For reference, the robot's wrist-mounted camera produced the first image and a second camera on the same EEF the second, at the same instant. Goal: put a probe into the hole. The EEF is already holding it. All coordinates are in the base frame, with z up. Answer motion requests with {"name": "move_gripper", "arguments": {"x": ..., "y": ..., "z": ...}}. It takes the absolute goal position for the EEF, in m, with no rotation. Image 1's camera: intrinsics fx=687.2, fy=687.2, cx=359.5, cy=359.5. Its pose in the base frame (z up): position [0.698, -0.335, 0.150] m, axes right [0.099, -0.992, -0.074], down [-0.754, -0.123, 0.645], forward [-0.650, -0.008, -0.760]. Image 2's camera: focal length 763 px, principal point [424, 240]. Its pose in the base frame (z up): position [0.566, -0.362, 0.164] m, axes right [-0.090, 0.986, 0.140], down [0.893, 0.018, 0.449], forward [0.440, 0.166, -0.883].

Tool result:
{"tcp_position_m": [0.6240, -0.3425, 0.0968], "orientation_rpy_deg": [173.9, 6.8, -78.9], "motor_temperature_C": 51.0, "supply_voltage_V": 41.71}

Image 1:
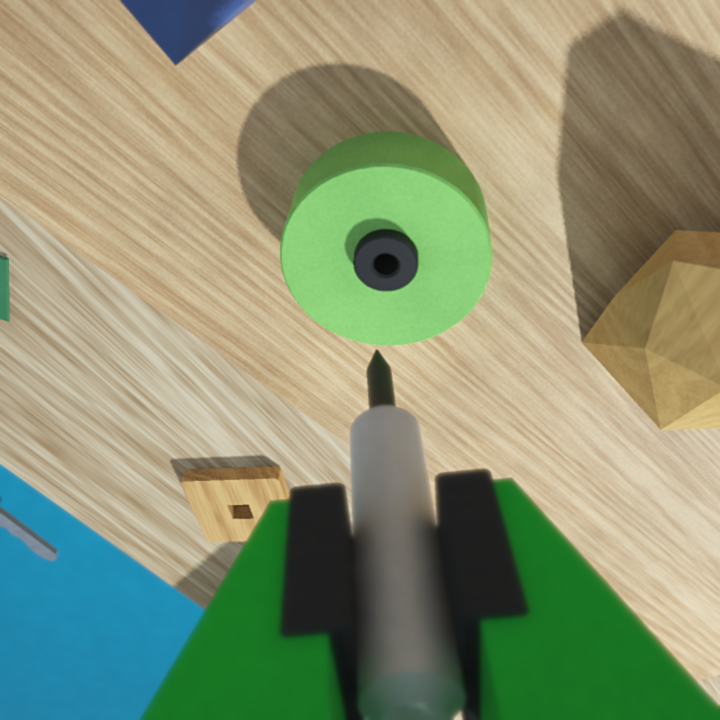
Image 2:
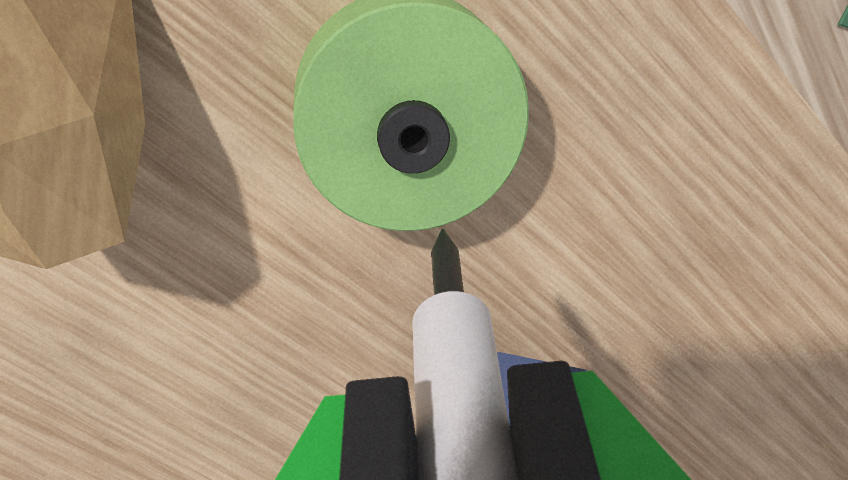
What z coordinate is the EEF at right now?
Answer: 0.0968 m
